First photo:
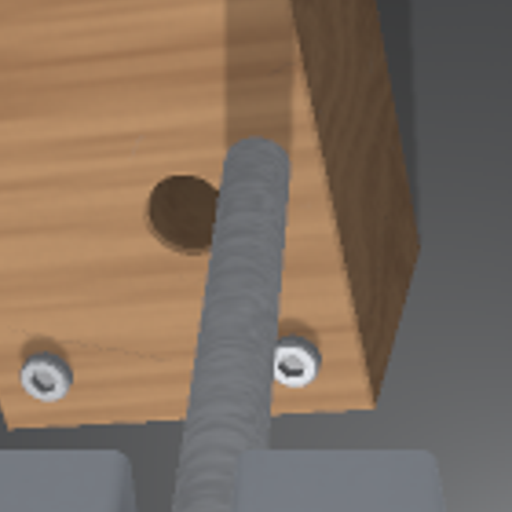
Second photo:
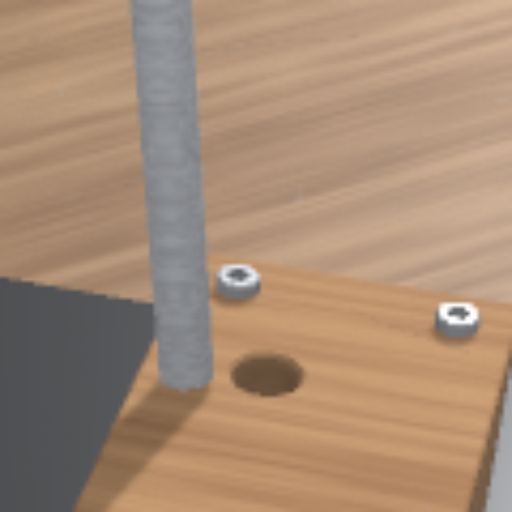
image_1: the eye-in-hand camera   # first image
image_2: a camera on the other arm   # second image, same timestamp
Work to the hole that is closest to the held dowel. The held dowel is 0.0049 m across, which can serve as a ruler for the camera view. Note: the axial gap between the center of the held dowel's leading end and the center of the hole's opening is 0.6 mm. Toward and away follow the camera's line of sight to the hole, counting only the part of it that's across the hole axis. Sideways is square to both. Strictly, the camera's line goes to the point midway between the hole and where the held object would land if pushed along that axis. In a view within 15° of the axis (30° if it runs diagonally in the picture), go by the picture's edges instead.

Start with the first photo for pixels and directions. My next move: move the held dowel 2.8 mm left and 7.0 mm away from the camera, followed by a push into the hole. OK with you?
No. Swing the held dowel's tail end 10.9° left, pivoting on its tip. Then make that move, and slide it straight in.
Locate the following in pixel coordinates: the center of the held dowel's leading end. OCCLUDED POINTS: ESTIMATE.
[257, 166]
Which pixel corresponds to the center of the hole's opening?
[187, 214]
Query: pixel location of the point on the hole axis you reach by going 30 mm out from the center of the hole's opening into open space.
[53, 447]
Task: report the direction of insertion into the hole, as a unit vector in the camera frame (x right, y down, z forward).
[0.16, -0.51, 0.84]
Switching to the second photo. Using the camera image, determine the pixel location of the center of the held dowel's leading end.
[186, 377]
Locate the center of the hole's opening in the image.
[266, 373]
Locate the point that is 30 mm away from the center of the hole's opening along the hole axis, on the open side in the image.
[291, 41]
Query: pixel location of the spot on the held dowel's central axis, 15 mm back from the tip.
[175, 208]
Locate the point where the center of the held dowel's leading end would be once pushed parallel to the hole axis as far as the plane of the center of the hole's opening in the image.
[186, 383]
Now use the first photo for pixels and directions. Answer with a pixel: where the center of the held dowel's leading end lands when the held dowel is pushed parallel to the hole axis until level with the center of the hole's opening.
[259, 162]
